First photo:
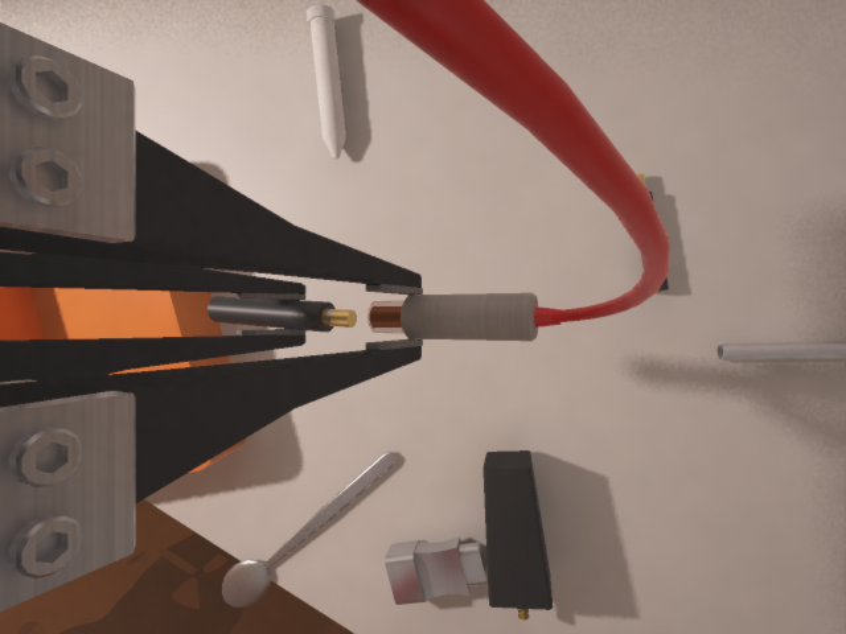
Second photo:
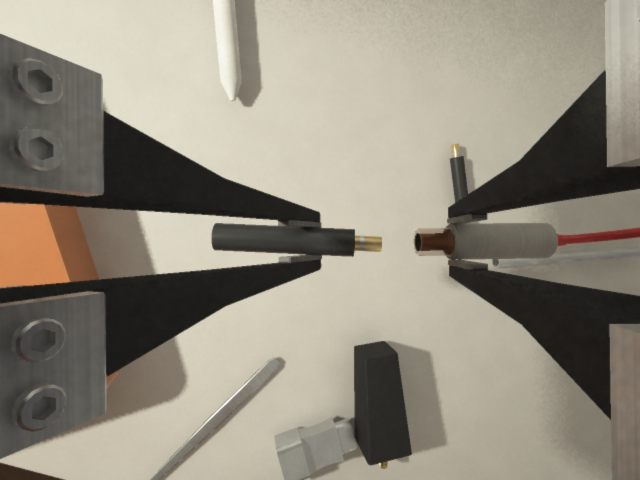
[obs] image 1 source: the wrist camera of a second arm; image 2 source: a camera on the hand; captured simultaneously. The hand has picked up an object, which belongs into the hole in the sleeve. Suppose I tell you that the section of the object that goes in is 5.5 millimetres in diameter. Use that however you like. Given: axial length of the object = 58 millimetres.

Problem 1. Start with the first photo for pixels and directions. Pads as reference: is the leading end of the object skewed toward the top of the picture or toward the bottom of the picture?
Down

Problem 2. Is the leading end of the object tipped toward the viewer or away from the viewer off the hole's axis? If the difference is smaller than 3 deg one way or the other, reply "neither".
Toward

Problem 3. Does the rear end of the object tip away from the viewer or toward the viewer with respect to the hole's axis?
Away

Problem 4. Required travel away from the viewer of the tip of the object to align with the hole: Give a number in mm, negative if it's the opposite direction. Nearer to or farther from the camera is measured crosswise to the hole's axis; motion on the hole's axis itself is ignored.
-6

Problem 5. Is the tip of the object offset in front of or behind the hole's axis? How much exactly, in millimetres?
6 mm behind

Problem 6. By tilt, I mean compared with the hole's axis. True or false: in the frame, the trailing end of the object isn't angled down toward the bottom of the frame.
True

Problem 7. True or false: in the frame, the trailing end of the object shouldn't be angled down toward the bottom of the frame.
False
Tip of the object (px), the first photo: (352, 318)
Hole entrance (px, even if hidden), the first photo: (374, 316)
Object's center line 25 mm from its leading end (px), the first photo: (289, 314)
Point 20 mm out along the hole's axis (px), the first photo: (315, 316)
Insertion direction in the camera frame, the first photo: [0.93, 0.00, -0.37]
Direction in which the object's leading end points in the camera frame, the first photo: [0.89, 0.06, -0.44]
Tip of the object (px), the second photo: (380, 244)
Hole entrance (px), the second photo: (417, 242)
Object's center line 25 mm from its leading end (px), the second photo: (309, 240)
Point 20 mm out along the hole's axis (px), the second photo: (358, 242)
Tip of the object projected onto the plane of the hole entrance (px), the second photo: (411, 243)
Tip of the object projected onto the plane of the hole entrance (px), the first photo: (384, 318)

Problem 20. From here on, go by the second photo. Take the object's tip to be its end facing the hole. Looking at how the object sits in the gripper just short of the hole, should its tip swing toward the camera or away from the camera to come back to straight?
Its tip should swing 5° away from the camera.

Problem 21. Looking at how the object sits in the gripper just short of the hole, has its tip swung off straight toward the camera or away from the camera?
Its tip has swung 5° toward the camera.

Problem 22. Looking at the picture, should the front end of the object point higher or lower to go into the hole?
higher

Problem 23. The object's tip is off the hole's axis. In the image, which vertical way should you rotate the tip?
Up
